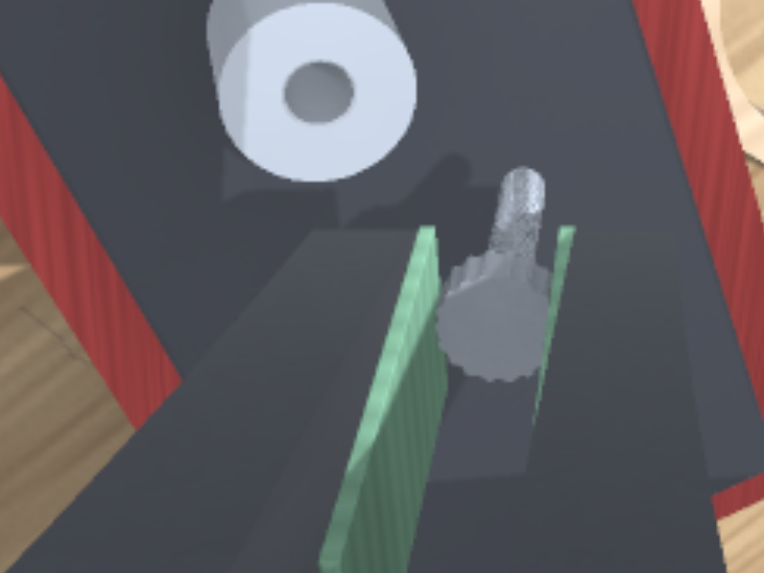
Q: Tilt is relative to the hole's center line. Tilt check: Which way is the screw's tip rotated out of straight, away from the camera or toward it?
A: The tip is rotated 7° away from the camera.
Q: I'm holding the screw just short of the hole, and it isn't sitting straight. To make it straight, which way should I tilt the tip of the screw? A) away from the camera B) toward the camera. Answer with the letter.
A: B
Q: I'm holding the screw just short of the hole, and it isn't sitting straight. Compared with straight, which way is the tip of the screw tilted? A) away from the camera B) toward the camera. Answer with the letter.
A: A
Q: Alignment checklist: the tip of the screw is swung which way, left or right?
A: right
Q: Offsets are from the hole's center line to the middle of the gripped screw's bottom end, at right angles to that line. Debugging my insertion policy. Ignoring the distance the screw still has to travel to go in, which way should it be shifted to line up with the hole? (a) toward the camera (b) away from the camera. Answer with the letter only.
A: a
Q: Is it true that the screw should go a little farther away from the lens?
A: No
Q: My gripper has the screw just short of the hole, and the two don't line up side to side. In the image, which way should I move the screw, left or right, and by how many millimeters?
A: Left, 10.0 mm
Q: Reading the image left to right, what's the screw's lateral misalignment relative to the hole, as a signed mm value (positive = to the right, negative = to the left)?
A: +10.0 mm
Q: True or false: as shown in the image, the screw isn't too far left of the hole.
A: True
